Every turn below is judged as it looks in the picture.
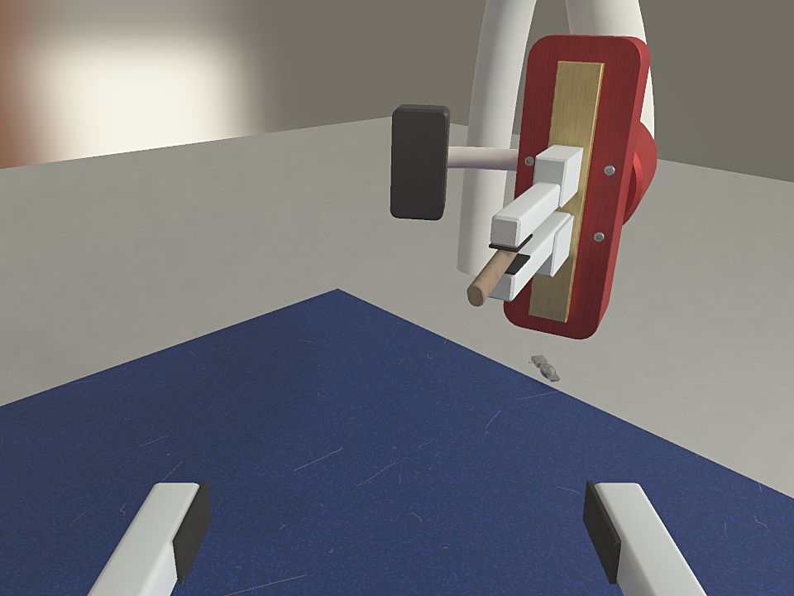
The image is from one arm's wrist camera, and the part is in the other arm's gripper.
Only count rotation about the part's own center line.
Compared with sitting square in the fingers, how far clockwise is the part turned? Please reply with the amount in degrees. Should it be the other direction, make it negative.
-15.6
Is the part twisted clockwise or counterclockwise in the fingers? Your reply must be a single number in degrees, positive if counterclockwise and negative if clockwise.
15.6
